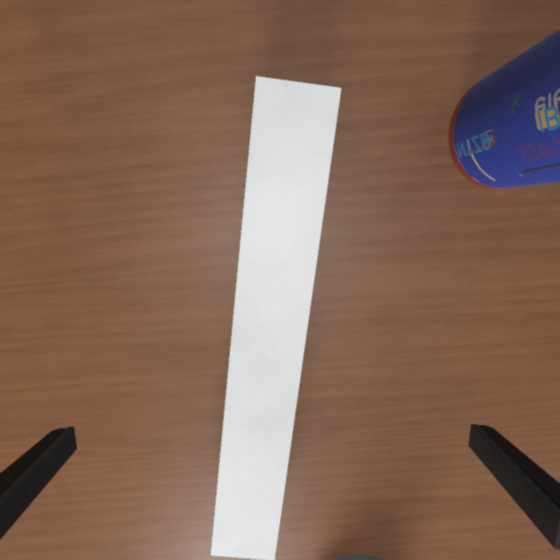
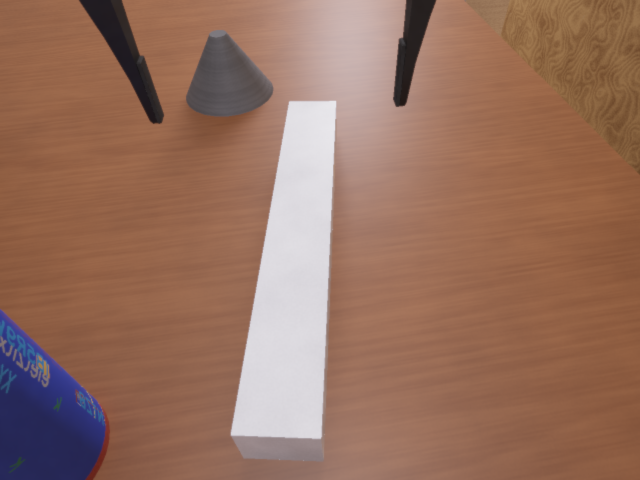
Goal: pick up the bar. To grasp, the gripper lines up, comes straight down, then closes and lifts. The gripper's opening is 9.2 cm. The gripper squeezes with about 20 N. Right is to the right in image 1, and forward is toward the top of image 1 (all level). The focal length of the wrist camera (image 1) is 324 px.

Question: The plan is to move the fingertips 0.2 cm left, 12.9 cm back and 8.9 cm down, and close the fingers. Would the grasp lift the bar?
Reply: No

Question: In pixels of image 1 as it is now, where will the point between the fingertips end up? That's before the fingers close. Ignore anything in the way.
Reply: [271, 530]

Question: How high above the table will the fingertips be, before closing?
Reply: 1.0 cm

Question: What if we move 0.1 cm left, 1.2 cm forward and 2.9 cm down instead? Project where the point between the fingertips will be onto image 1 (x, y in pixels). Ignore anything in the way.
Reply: [270, 341]

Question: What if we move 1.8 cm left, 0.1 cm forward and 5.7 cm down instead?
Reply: [229, 339]

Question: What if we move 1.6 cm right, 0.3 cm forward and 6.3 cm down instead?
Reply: [312, 329]
